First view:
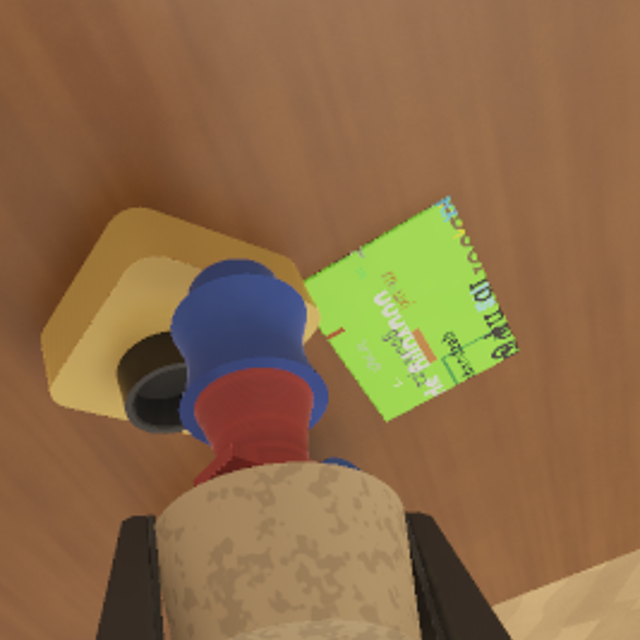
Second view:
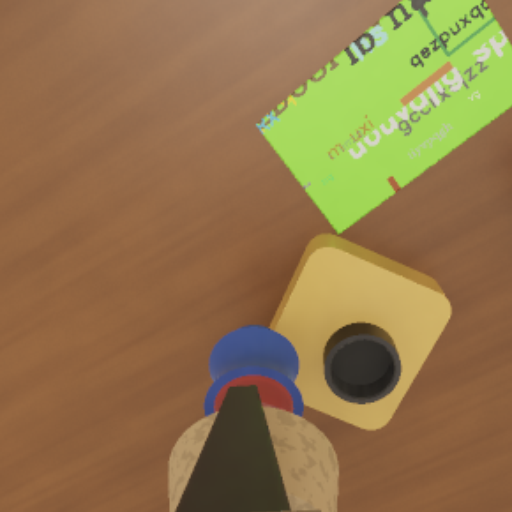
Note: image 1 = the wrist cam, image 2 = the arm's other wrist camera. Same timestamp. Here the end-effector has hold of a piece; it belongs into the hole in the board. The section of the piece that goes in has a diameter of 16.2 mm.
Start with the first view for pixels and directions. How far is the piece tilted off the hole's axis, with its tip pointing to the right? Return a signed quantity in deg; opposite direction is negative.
9
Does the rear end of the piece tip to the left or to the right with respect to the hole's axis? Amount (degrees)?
9° left
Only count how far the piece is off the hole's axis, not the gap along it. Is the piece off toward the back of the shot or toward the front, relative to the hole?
Toward the front
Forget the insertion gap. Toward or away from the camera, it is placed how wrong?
Too much toward the camera
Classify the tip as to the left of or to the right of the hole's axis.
right
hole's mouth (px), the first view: [176, 399]
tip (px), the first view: [232, 291]
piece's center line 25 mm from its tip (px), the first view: [252, 401]
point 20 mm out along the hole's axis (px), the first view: [201, 480]
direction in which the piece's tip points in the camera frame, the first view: [-0.04, -0.71, 0.70]
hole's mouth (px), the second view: [362, 370]
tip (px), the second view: [254, 349]
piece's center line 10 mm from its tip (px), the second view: [254, 370]
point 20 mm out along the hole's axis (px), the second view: [369, 404]
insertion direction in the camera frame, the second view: [0.08, -0.40, 0.91]
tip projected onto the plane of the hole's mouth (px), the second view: [254, 347]
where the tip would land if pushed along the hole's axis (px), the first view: [230, 285]
